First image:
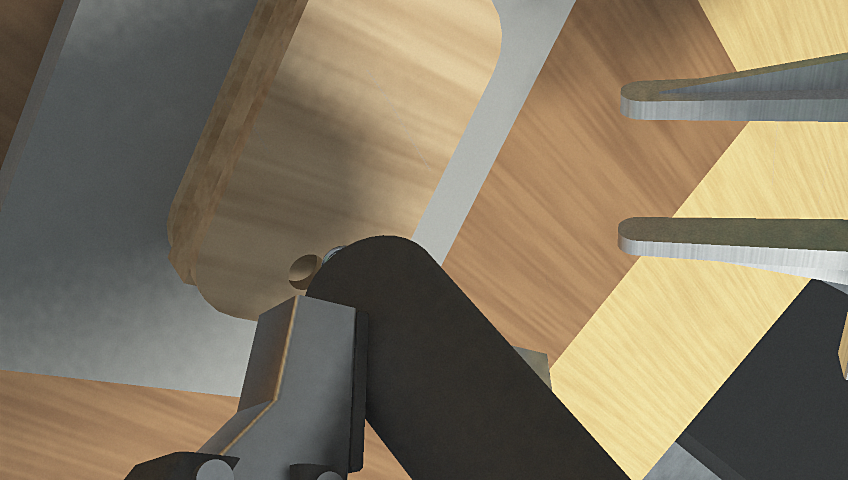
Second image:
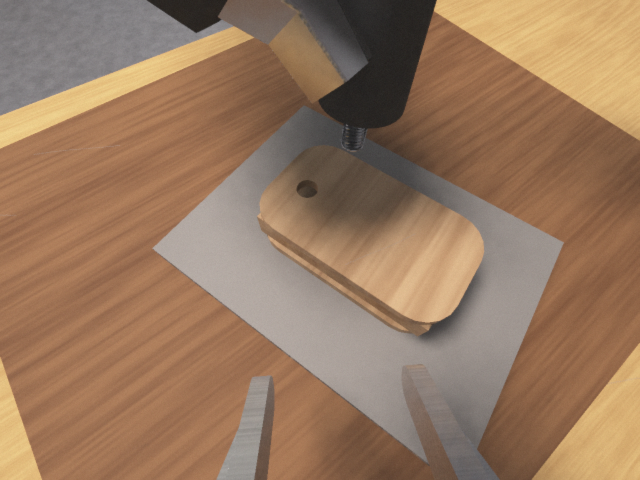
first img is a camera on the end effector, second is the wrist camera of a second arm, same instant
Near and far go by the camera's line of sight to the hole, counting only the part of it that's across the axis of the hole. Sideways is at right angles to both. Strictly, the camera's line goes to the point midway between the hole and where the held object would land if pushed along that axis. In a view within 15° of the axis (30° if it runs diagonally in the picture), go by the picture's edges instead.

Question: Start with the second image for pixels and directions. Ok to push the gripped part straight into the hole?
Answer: No. Swing the gripped part's rear end 3.4 deg left and 5.3 deg towards the camera, pivoting on its tip. Move the gripped part 1.55 cm left and 0.22 cm towards the camera. Then push it straight in.
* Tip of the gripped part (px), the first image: (339, 263)
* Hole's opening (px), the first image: (306, 272)
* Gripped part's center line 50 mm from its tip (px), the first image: (466, 415)
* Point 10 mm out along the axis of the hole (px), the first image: (326, 293)
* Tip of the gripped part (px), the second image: (351, 144)
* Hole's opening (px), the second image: (307, 188)
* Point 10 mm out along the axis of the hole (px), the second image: (306, 173)
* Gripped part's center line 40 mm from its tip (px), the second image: (381, 5)
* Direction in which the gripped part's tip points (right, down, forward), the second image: [-0.08, 0.50, 0.86]
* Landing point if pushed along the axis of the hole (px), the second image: (345, 186)
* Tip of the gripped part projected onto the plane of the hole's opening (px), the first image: (290, 213)

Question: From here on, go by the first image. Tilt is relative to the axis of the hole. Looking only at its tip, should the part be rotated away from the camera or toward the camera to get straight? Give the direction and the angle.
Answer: Toward the camera, 5.6°

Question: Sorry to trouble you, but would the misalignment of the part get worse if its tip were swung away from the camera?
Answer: Yes
